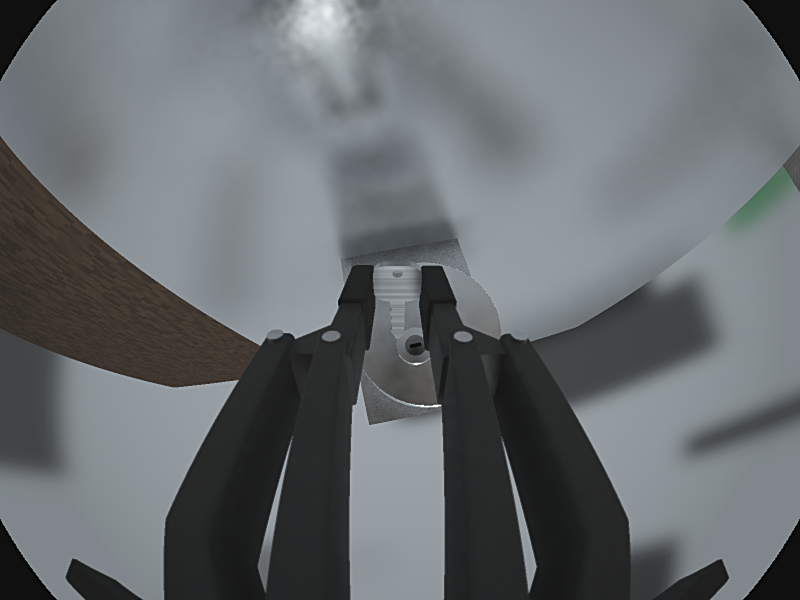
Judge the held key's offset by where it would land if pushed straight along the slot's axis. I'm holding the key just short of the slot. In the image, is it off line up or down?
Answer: down
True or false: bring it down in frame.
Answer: False
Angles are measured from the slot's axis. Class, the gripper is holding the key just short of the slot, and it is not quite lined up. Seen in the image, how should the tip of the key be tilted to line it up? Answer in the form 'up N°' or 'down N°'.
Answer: up 21°
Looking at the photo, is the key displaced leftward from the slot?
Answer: Yes
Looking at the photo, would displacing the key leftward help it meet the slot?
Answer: No
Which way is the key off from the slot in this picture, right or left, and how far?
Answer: Left, 10.8 mm
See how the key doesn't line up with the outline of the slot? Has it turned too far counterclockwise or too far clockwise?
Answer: clockwise
